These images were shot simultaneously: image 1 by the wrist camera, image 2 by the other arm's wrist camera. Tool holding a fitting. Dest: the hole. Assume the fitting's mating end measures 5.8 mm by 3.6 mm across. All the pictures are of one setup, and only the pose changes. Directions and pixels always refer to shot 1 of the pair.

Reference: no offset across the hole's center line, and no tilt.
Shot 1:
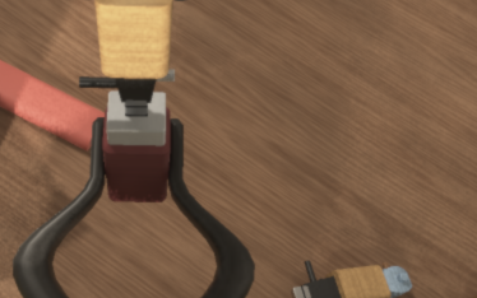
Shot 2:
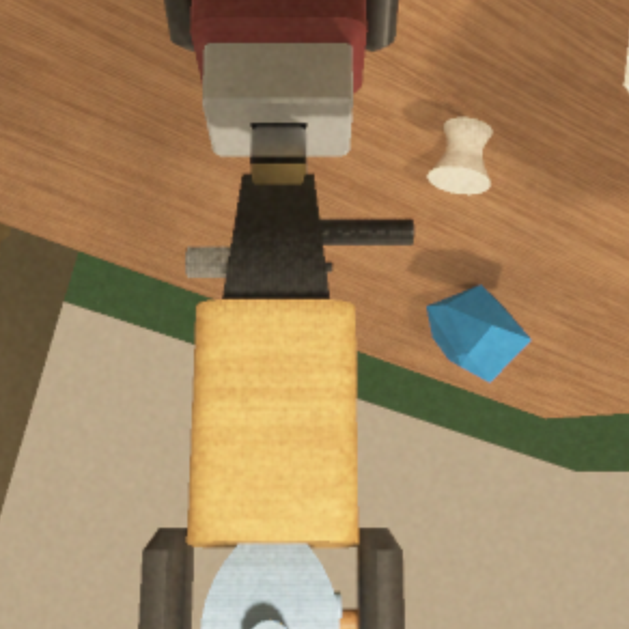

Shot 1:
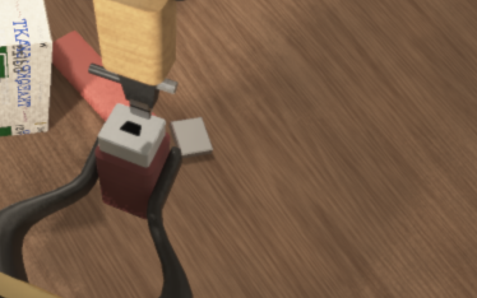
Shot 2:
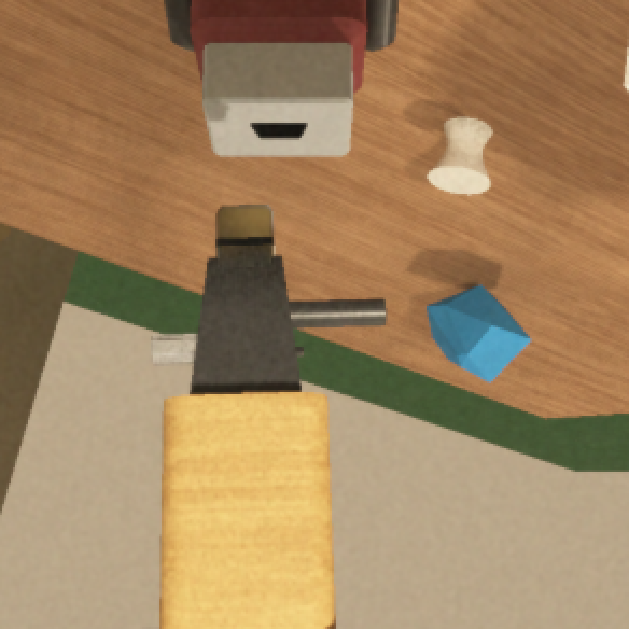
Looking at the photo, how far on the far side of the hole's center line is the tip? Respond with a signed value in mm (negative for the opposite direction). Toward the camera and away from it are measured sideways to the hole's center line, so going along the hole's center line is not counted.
-1
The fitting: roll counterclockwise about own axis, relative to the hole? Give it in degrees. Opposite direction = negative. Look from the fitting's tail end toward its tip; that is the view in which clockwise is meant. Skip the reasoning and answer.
-1
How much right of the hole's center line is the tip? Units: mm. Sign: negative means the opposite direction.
3
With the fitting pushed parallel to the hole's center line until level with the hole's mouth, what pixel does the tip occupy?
[143, 132]

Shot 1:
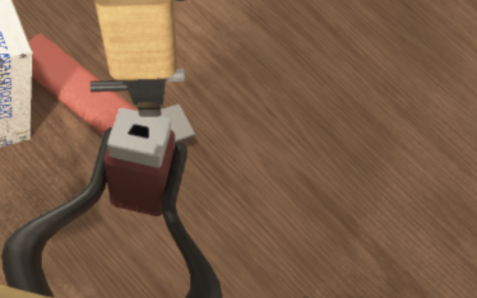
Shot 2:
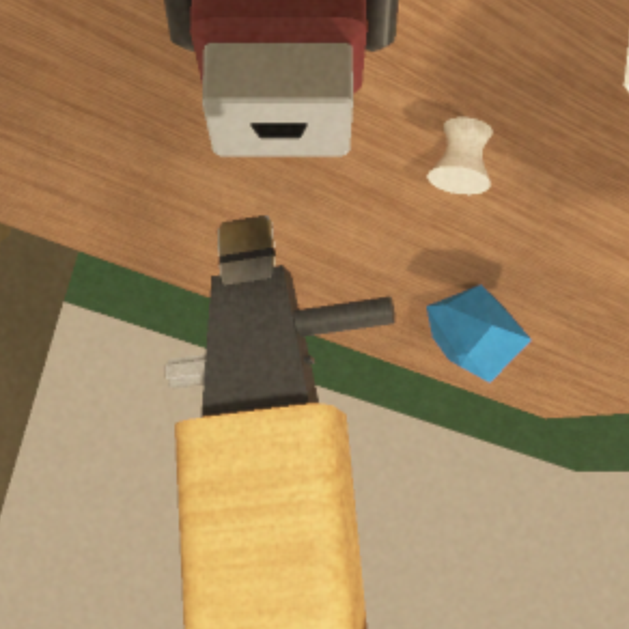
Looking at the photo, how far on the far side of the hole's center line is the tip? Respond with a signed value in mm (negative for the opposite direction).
-1
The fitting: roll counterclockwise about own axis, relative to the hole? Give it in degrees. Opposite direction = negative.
13
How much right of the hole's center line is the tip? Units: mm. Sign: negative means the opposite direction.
3
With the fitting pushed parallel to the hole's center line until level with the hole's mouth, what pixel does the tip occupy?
[150, 133]

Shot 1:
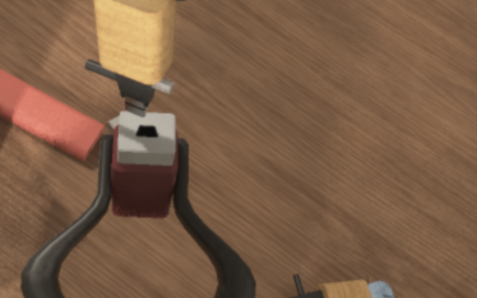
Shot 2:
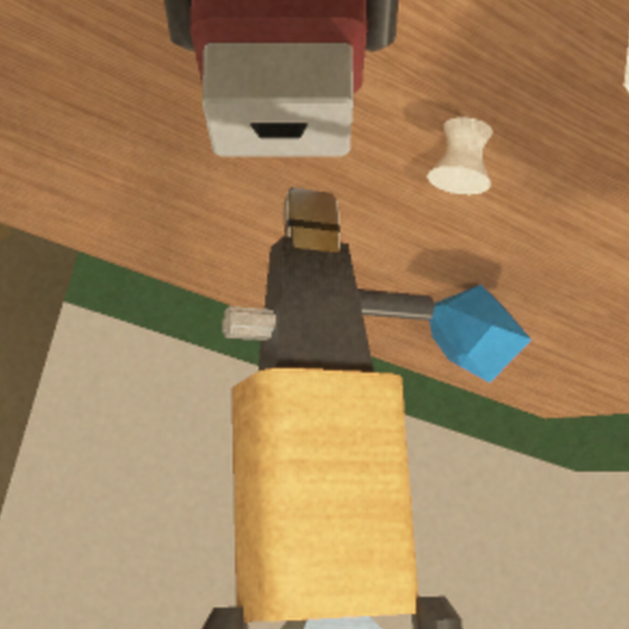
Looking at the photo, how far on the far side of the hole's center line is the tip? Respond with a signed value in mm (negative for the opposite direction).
2
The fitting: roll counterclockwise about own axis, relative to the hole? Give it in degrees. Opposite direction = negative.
-25
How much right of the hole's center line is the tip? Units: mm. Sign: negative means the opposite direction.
-3
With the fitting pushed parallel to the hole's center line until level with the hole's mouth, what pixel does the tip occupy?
[136, 124]

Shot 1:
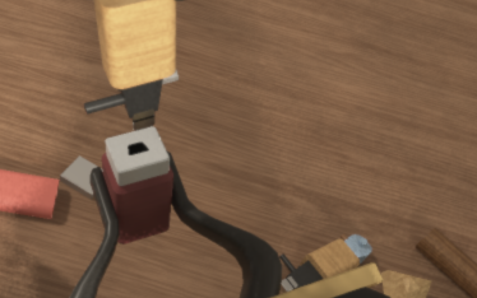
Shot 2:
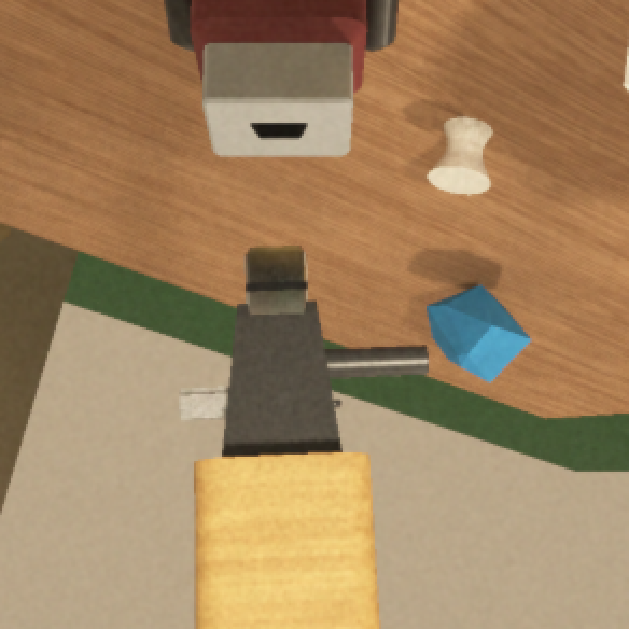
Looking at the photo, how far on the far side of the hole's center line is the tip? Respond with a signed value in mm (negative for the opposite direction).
-4
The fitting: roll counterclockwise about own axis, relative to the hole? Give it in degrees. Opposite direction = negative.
0
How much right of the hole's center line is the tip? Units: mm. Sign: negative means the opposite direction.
1
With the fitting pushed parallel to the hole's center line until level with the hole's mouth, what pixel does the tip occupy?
[142, 160]

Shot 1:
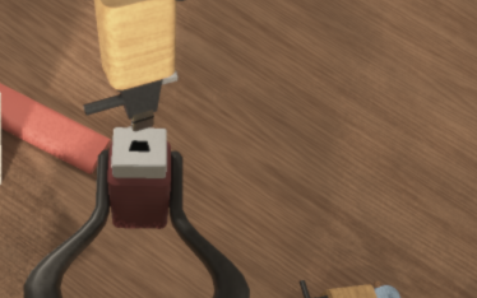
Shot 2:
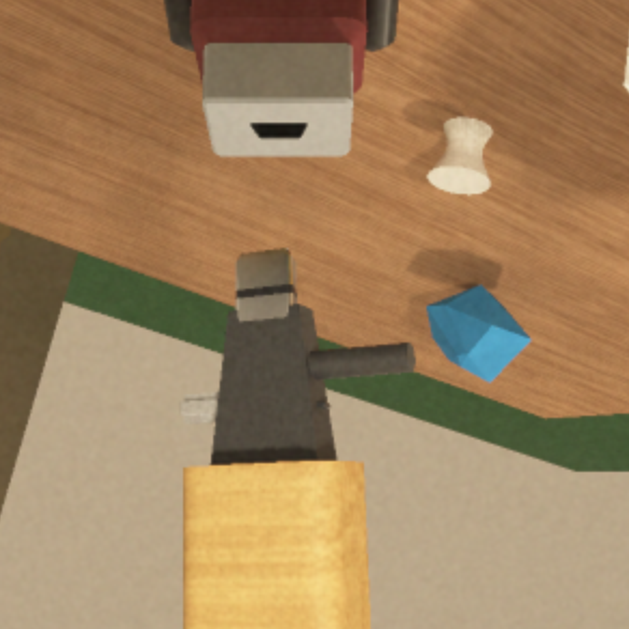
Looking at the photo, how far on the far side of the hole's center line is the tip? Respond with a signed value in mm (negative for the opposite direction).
-3
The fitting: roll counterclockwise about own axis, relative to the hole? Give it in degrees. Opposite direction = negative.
22
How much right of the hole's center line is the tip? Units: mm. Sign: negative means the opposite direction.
1
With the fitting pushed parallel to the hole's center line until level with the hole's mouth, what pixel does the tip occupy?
[141, 156]
